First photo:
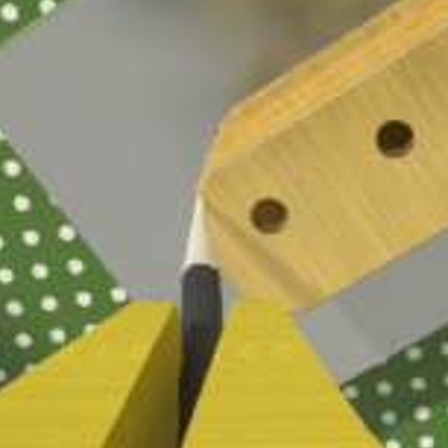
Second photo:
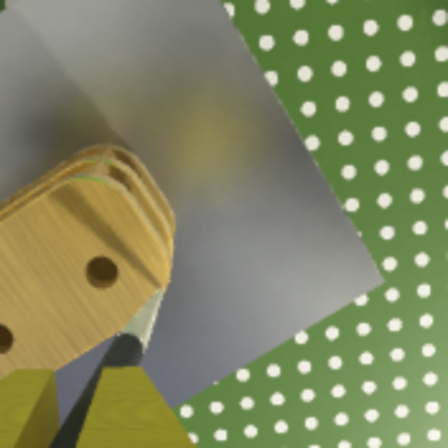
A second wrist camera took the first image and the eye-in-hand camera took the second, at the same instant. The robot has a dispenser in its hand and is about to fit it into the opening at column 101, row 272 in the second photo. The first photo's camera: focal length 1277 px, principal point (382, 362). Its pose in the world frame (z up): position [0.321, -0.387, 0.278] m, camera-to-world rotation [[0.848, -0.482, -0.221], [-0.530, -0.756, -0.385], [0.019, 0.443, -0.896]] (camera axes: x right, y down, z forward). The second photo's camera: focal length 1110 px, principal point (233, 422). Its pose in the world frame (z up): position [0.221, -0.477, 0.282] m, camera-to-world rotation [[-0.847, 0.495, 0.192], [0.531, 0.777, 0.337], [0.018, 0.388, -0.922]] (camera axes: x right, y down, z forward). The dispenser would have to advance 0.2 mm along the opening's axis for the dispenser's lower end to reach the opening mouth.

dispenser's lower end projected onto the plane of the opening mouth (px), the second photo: (161, 288)
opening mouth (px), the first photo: (269, 216)
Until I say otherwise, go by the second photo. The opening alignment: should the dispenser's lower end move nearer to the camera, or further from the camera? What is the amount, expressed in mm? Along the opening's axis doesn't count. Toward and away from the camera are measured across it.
0.0 mm
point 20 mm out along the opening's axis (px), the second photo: (91, 302)
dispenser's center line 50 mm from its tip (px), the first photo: (201, 321)
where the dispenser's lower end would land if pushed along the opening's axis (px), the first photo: (200, 199)
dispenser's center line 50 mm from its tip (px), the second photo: (110, 380)
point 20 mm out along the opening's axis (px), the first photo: (261, 260)
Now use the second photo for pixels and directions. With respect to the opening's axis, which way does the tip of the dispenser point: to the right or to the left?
right
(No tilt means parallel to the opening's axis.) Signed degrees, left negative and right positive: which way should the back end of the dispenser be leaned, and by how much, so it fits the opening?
+6.2°
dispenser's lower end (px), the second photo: (161, 288)
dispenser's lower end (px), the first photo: (200, 199)
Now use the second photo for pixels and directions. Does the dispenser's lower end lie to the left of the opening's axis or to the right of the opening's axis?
right
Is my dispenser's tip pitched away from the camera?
No.
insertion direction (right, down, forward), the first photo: [-0.02, -0.44, 0.90]
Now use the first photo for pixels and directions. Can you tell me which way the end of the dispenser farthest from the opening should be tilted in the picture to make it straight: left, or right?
Left
